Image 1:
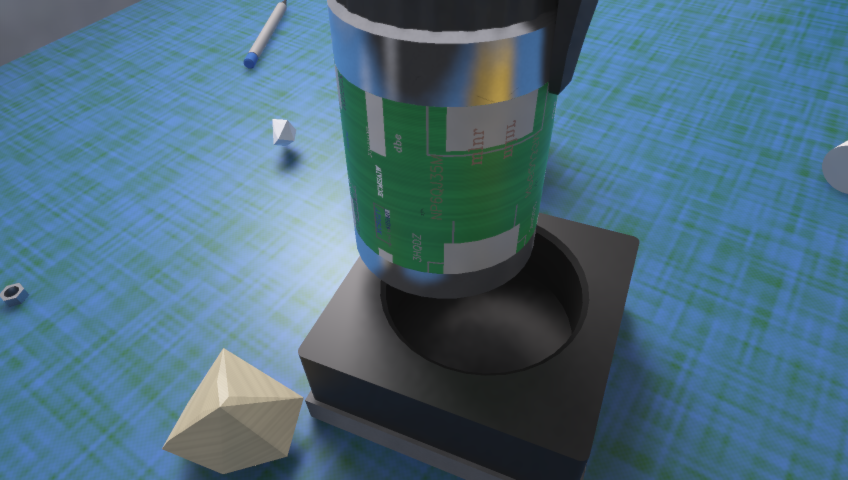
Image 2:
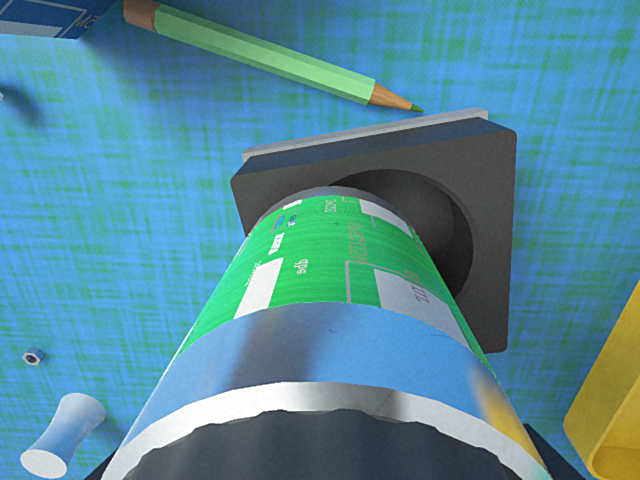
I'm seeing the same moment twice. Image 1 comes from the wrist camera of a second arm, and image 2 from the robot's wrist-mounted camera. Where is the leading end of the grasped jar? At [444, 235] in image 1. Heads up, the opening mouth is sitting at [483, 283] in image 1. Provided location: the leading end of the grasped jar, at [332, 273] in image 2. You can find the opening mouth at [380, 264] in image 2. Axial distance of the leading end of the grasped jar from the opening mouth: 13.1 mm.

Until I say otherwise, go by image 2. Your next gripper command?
Tilt the grasped jar's back end 4° to the far side, pivoting on its leading end. Move the grasped jar 18 mm right and 6 mm to the far side. Then slide it straight in.

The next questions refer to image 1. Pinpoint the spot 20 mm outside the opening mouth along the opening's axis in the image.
[485, 247]

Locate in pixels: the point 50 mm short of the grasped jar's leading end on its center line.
[446, 119]

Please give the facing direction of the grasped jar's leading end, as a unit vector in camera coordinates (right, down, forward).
[0.01, 0.73, 0.68]

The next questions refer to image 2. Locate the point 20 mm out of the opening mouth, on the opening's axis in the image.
[386, 292]

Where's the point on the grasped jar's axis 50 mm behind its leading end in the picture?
[330, 368]

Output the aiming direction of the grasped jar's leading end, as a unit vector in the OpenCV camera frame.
[0.04, -0.37, 0.93]

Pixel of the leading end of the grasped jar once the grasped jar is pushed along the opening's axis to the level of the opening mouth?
[332, 256]

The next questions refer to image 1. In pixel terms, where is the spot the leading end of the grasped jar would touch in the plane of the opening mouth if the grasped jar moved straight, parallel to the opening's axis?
[444, 258]
